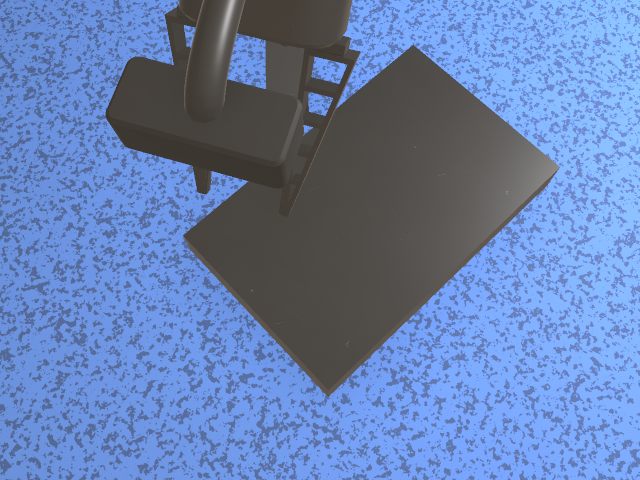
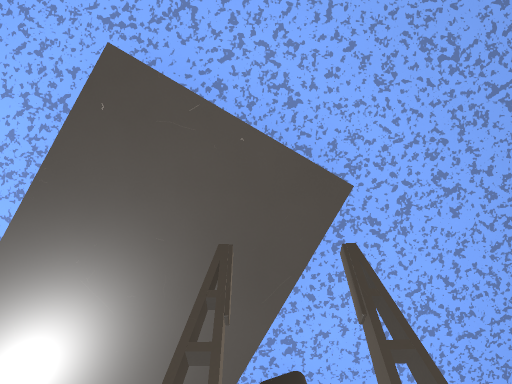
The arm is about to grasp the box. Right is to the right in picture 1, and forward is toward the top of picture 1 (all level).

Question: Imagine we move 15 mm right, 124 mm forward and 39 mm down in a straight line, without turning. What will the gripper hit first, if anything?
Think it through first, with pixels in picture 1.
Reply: Path of the gripper's tip: [244, 202] to [278, 63]
Height above the table: 42 mm to 3 mm
After 48 mm, a finger hits the box at [295, 152].
Answer: The box
